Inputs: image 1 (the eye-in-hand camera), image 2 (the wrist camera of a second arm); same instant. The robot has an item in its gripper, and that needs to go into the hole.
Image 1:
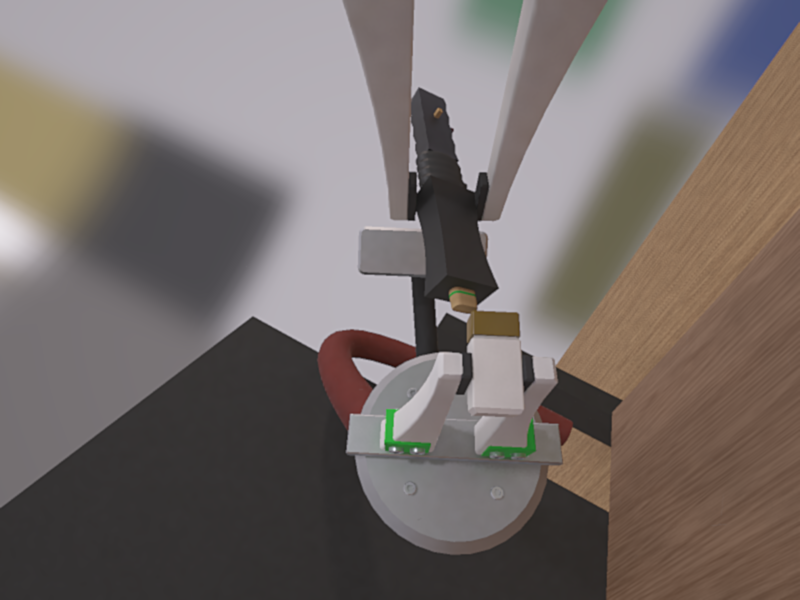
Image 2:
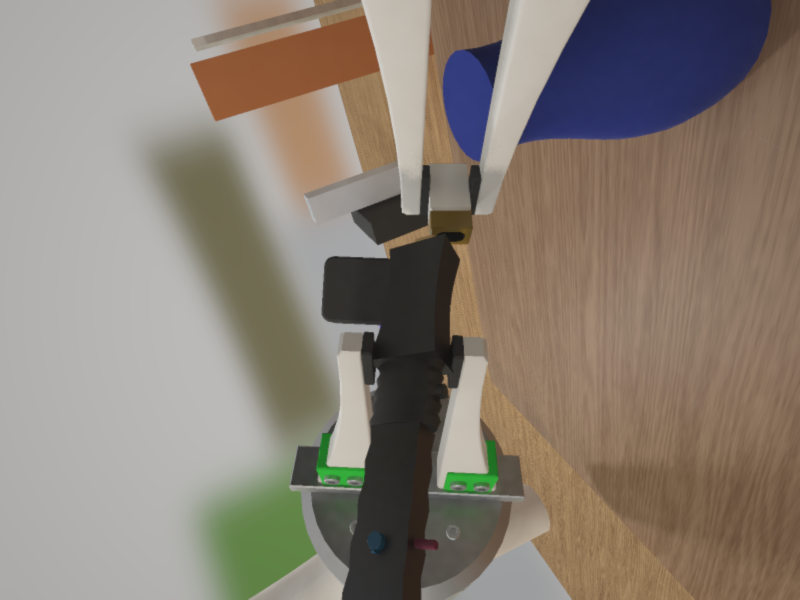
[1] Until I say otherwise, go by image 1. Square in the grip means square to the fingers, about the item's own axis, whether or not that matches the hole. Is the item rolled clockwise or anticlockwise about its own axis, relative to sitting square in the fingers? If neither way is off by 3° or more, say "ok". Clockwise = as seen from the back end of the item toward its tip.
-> anticlockwise
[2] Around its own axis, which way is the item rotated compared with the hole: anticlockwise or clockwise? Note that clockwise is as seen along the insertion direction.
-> anticlockwise
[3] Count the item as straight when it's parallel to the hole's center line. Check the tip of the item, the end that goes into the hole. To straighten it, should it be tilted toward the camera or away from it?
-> Away from it
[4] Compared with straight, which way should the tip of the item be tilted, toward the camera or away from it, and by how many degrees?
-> Away from the camera, 9°
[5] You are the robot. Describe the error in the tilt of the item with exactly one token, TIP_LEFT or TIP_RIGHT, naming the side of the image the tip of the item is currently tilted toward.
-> TIP_RIGHT
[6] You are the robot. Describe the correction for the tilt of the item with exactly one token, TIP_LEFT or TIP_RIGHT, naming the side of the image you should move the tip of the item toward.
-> TIP_LEFT
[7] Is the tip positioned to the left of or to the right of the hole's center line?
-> left
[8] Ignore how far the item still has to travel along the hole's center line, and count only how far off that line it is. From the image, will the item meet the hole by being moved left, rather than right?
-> No
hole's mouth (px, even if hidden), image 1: (492, 316)
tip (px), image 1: (464, 309)
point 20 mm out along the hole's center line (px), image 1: (490, 245)
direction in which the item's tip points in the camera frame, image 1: [0.08, 0.85, -0.52]
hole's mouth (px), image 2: (450, 236)
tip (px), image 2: (426, 241)
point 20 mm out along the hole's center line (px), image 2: (454, 301)
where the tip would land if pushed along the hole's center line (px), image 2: (426, 236)
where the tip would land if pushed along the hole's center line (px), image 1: (464, 315)
